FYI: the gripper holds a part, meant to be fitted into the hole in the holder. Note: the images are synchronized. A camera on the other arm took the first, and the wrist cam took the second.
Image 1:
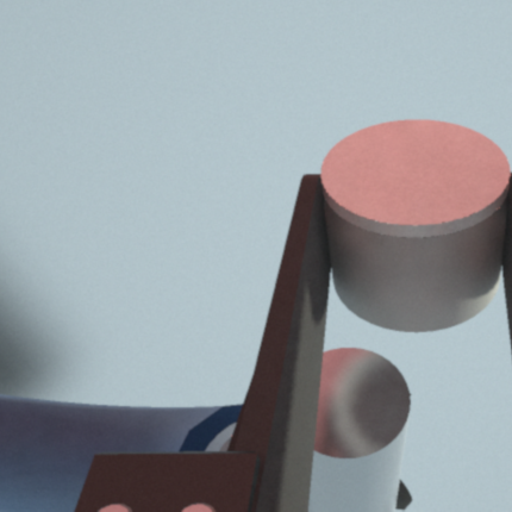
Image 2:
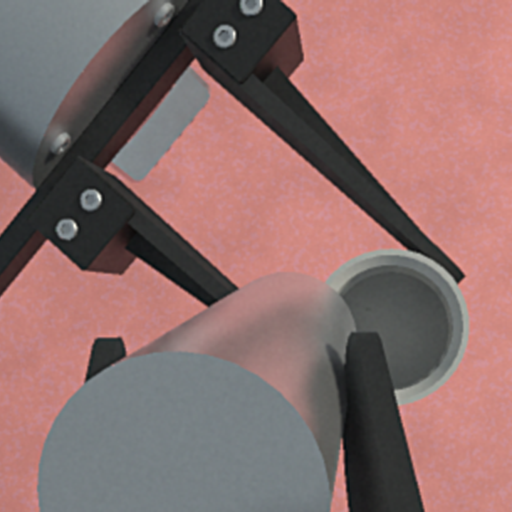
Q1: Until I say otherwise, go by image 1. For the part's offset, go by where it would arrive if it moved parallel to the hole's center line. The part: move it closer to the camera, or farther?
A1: Farther
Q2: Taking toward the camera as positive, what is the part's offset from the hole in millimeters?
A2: 10.2 mm
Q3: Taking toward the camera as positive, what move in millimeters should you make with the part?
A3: -10.2 mm
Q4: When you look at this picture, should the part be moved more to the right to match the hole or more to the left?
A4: right
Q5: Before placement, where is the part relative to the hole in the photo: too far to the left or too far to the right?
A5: It's too far to the left.
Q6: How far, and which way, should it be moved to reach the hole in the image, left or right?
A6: 15.1 mm right
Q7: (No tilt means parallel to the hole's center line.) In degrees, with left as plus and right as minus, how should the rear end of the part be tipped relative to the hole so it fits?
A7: -5°
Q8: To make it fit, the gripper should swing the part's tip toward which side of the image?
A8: Left
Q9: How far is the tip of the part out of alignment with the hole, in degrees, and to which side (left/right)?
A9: 5 degrees, right
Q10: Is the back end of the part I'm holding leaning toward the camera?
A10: No.
